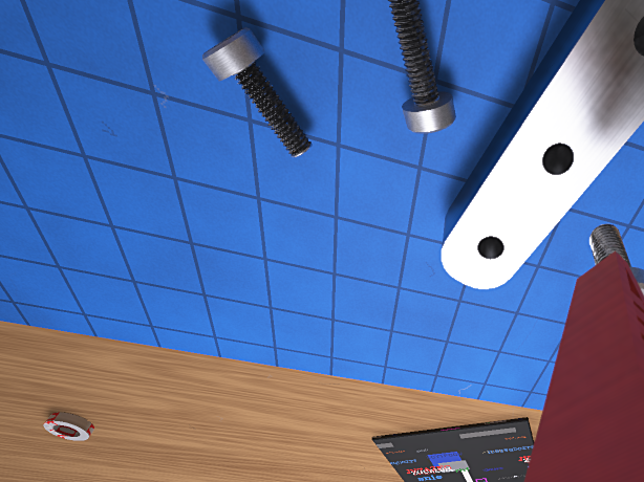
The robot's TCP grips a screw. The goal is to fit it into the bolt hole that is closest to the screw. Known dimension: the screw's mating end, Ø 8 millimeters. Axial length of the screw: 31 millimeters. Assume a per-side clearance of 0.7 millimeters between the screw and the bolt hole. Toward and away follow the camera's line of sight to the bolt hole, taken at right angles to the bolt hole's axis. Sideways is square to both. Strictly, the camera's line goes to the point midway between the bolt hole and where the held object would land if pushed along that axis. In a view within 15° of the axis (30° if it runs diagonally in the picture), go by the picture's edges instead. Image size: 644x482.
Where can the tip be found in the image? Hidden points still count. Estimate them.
[604, 236]

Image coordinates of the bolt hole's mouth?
[558, 159]

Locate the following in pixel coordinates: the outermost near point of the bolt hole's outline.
[553, 144]

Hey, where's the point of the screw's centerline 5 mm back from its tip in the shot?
[607, 247]

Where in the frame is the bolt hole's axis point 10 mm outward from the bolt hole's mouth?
[562, 175]

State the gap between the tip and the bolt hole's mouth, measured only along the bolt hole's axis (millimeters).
29.8 mm

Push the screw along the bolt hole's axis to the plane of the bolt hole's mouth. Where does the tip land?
[586, 182]

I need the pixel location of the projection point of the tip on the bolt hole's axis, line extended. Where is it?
[571, 212]

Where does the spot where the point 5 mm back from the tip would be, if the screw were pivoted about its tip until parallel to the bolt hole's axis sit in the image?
[607, 247]

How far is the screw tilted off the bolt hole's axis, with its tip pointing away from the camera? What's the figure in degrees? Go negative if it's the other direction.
2

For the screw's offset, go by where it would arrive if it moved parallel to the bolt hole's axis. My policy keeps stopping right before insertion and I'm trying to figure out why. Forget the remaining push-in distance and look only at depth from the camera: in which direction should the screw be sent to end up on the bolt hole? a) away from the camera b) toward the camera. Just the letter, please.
b

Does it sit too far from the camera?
Yes.

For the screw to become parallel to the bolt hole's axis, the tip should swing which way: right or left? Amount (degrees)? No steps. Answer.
left, 1°

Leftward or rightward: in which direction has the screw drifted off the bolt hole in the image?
Rightward

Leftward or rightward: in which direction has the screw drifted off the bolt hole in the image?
Rightward
